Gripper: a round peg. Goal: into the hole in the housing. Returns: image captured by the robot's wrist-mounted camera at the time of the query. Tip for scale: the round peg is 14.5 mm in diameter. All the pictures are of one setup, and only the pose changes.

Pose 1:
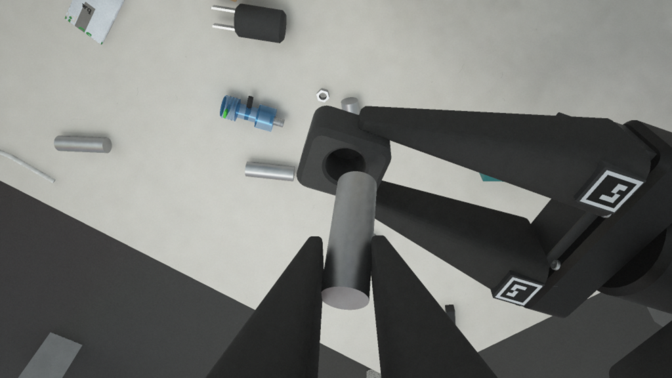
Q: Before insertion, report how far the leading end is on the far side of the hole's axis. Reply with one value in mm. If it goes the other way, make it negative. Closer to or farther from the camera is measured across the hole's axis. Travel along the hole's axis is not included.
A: -3.0

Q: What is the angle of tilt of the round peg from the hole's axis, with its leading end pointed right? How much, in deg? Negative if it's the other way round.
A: 2.6

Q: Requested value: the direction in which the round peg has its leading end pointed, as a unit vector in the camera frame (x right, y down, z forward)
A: [0.12, -0.74, 0.67]

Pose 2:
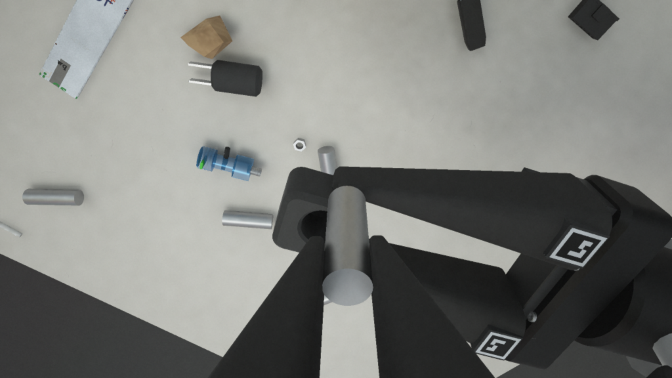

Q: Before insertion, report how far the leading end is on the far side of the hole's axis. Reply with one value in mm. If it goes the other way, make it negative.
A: -14.8

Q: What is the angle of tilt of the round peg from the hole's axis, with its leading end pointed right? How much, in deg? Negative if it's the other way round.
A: 0.5

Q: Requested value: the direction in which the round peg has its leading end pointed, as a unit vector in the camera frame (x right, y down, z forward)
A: [0.02, -0.51, 0.86]

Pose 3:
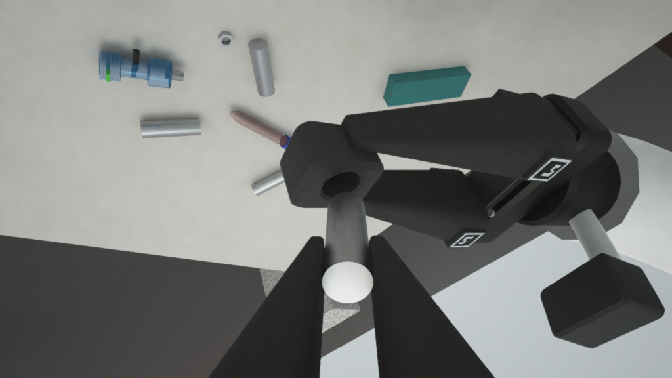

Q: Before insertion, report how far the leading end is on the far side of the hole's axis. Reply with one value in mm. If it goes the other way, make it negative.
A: -1.4

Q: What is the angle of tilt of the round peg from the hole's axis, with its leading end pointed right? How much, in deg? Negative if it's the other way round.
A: 8.7

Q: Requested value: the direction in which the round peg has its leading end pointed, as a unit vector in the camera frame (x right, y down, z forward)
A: [0.02, -0.41, 0.91]

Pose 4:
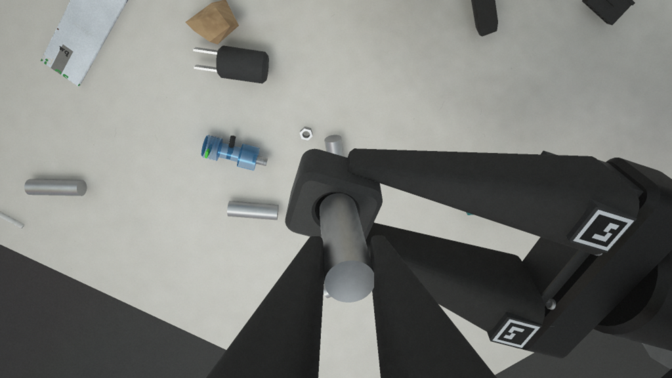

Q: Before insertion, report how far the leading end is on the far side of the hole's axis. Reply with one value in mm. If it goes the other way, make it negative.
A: -2.0

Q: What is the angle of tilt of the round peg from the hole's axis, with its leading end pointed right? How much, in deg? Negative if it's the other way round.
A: -4.7

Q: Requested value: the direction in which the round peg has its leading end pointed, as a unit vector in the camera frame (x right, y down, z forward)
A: [-0.07, -0.40, 0.92]

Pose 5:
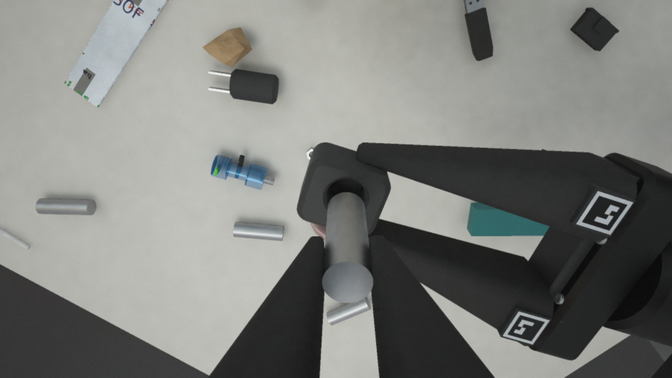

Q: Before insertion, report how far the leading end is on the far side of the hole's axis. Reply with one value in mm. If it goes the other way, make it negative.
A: 0.0

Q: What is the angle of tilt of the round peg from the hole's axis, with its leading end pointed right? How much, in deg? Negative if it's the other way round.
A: 0.0

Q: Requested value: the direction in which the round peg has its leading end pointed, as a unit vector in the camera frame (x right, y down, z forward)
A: [0.02, -0.41, 0.91]

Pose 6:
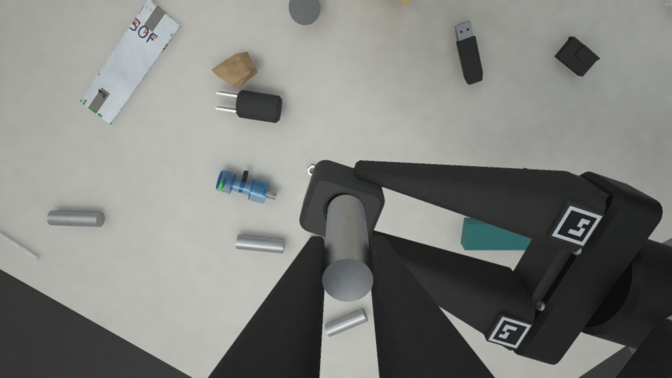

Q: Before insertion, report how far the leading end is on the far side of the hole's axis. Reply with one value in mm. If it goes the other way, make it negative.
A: -10.1

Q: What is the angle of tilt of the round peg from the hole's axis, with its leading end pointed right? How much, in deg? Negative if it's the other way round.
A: -0.2

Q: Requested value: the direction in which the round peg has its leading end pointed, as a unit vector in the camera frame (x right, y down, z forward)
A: [0.02, -0.37, 0.93]
